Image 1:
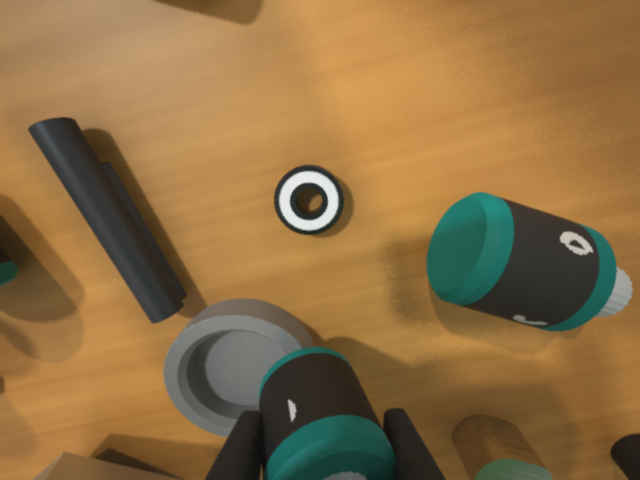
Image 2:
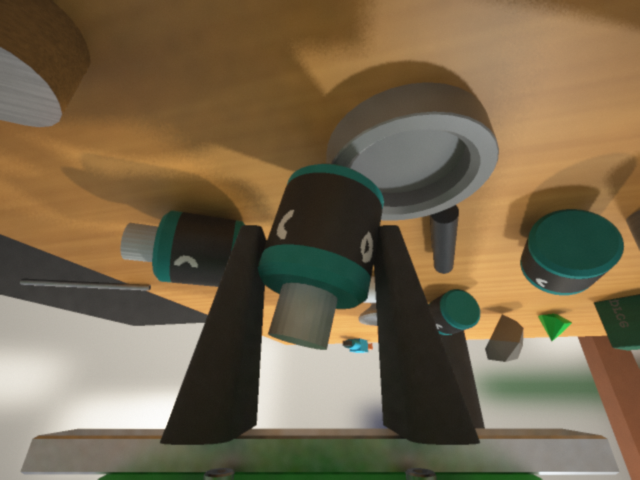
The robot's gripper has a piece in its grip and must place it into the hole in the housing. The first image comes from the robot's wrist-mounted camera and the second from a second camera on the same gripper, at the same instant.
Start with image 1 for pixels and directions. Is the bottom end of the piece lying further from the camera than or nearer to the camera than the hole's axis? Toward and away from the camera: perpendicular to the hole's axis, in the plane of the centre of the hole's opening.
Nearer
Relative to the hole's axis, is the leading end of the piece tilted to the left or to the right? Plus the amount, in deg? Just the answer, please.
Left, 13°
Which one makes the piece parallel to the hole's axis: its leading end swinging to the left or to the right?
Right
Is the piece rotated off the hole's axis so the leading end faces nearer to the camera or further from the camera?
Further
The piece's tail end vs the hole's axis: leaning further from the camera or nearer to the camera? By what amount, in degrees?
Nearer, 4°
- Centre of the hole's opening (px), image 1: (239, 382)
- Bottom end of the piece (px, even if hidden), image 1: (307, 384)
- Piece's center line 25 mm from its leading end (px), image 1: (328, 466)
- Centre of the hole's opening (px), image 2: (407, 180)
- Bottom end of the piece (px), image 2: (335, 192)
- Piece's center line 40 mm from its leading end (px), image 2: (301, 326)
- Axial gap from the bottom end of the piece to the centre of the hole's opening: 3.0 mm
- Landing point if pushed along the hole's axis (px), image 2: (335, 184)
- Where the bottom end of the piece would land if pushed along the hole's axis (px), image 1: (307, 376)
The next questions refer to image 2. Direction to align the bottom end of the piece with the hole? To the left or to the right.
Right
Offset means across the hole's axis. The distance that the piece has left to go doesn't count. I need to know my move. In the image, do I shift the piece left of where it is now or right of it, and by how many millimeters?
Right of it, 21.3 mm
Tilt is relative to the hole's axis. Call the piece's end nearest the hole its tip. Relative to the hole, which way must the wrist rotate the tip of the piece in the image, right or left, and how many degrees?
Left, 13 degrees
